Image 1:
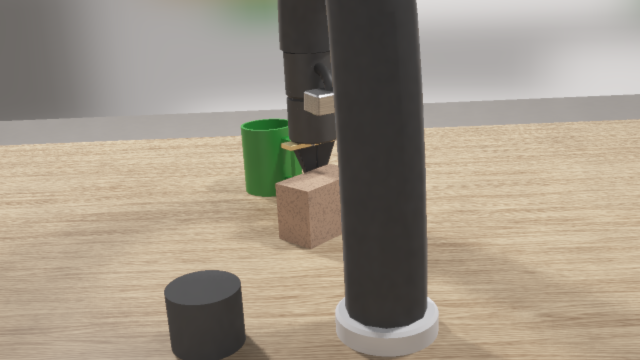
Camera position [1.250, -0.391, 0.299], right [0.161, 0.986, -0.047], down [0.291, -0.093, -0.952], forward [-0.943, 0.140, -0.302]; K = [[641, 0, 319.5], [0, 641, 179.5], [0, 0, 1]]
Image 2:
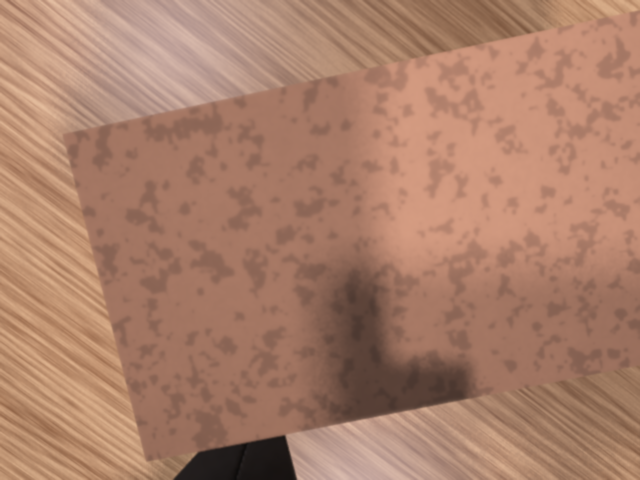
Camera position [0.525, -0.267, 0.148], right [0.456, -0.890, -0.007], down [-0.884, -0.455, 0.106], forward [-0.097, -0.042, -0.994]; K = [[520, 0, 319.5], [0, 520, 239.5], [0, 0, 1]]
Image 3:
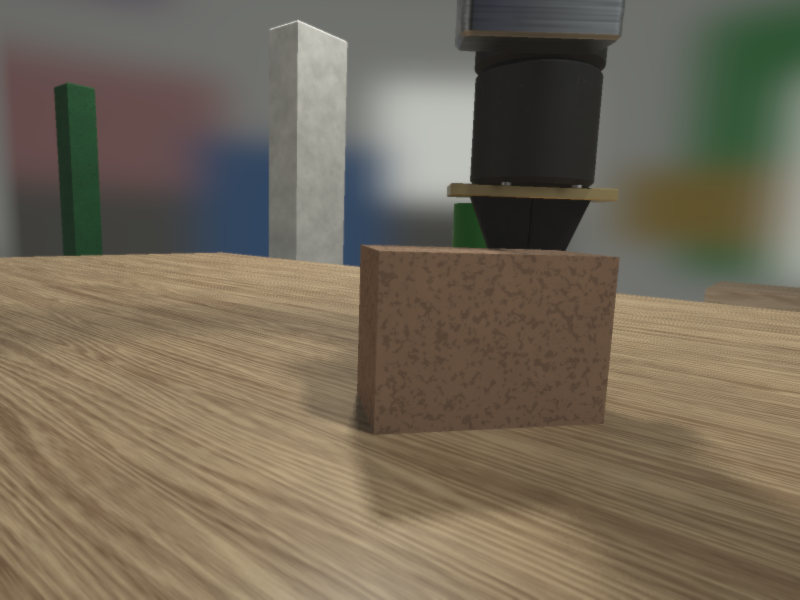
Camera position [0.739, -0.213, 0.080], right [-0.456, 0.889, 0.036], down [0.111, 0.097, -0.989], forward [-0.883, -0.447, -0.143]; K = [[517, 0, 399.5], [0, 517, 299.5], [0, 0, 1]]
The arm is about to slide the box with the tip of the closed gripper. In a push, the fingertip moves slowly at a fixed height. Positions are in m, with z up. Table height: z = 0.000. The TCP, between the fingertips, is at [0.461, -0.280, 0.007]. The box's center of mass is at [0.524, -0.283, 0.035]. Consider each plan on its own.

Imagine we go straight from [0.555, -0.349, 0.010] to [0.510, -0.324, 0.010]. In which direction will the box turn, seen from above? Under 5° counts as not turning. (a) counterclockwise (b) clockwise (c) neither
b

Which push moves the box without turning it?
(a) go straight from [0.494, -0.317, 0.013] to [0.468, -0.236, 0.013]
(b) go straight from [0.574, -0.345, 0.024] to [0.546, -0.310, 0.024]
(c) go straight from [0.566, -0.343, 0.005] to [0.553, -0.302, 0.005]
(b)

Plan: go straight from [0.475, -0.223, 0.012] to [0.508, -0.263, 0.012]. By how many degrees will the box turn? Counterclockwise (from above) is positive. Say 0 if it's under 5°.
0
